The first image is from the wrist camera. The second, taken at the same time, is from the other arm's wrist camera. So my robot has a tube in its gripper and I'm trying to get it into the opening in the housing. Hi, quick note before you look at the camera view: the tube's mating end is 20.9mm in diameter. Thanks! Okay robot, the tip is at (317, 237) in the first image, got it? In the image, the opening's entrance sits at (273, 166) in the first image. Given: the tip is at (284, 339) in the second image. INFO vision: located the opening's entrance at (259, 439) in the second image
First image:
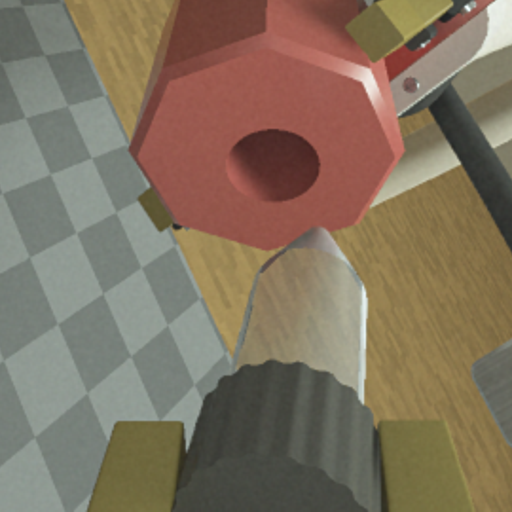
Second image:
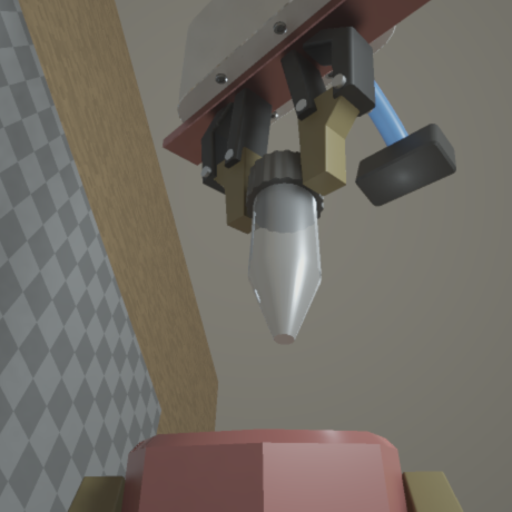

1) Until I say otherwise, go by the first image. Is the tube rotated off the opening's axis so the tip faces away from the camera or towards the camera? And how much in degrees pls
away, 13°
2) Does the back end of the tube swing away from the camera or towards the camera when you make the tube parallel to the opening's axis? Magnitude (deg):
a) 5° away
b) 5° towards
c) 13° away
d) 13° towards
c
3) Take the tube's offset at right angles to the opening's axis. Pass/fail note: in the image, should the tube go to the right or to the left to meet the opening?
To the left
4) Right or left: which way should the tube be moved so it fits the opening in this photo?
left
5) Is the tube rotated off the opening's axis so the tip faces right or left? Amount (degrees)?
right, 7°
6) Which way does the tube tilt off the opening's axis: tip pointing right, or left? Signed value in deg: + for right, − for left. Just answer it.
+7
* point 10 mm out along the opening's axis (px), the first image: (272, 198)
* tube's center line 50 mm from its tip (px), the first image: (285, 452)
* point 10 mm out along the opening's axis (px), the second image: (258, 392)
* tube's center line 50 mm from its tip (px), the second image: (284, 202)
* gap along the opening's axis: 21.1 mm
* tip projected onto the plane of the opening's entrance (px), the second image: (288, 436)
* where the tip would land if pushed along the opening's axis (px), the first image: (313, 166)
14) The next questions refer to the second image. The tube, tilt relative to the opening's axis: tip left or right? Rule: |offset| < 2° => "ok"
left
